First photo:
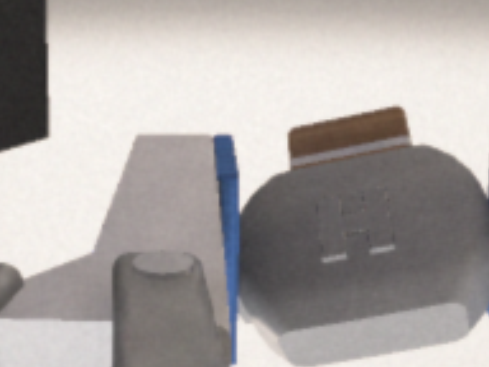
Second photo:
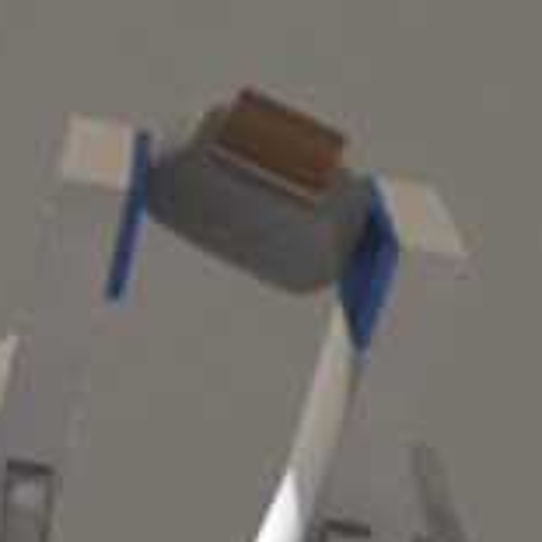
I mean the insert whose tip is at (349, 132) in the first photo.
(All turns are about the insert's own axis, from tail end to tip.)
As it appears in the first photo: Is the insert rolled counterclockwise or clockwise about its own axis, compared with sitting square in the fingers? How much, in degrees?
18° counterclockwise
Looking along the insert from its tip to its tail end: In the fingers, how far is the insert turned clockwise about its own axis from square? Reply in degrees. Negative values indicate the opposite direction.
18
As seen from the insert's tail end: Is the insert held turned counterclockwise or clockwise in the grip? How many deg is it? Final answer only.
18° counterclockwise
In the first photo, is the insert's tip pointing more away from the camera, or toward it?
Away
